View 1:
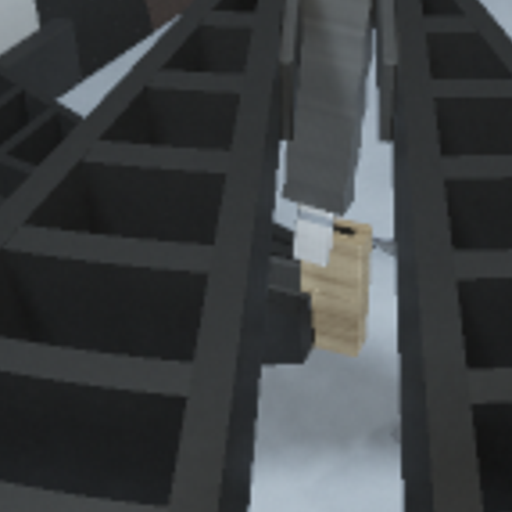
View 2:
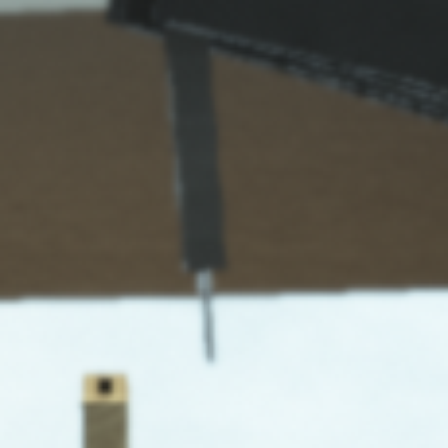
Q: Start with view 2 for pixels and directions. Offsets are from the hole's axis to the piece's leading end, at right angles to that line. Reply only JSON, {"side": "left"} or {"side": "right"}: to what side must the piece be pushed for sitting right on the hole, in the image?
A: {"side": "left"}

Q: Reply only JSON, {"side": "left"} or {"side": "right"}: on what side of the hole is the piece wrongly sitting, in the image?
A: {"side": "right"}

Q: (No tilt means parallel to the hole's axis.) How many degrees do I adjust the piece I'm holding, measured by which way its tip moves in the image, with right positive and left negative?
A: -5°

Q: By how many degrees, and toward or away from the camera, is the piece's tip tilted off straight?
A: 3 degrees, toward the camera.

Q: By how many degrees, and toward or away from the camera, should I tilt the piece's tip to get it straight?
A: 3 degrees, away from the camera.
